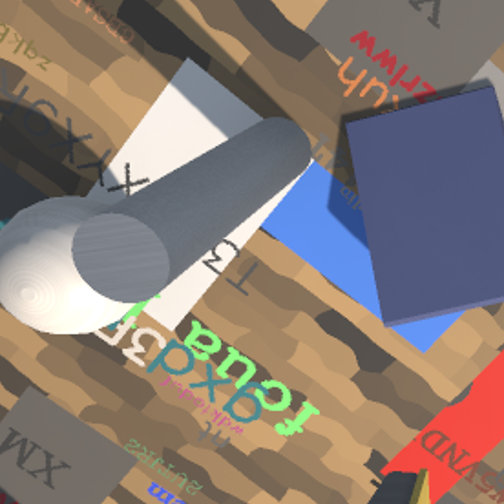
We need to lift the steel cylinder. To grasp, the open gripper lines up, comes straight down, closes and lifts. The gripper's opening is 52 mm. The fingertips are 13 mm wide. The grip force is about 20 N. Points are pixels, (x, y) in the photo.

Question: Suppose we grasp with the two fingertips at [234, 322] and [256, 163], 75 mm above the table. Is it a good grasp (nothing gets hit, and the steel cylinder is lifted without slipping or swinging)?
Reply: No
